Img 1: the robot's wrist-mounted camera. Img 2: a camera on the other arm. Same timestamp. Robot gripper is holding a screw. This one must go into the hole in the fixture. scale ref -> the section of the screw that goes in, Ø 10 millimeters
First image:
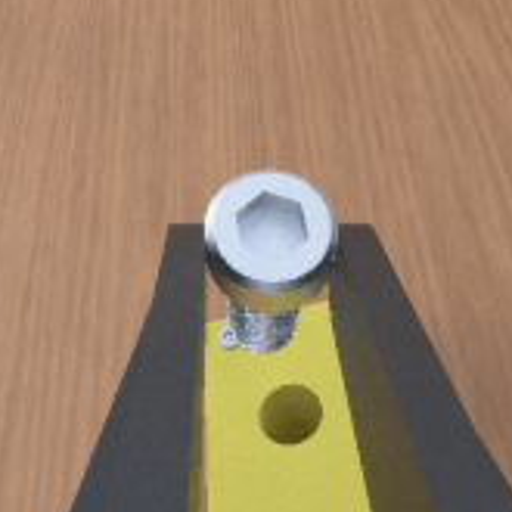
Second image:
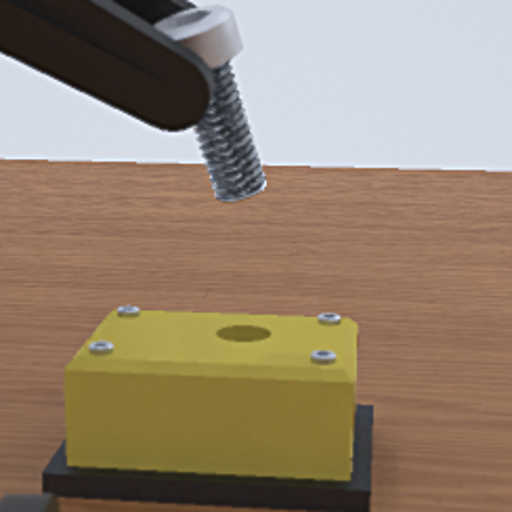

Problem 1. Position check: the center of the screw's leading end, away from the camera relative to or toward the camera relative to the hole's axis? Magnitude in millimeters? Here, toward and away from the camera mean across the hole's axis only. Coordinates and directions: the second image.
toward, 1.3 mm

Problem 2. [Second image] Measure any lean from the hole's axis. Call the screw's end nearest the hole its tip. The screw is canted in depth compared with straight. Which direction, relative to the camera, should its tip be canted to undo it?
Toward the camera

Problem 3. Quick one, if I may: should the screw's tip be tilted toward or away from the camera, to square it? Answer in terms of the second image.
Toward

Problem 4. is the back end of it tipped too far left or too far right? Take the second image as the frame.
left

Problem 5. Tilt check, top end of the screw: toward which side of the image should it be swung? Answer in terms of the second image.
Right
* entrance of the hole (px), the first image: (290, 413)
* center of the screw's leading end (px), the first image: (262, 320)
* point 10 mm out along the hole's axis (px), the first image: (277, 382)
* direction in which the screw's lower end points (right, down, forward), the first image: [0.00, 0.56, 0.83]
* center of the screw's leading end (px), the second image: (241, 191)
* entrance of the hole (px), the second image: (243, 333)
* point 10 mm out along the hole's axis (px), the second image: (243, 281)
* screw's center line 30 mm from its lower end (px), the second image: (191, 34)
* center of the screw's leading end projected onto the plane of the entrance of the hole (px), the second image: (241, 335)
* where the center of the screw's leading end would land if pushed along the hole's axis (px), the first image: (299, 414)

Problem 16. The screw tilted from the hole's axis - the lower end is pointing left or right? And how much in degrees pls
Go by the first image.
left, 9 deg

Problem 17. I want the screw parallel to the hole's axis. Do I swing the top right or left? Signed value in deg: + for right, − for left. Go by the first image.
-9
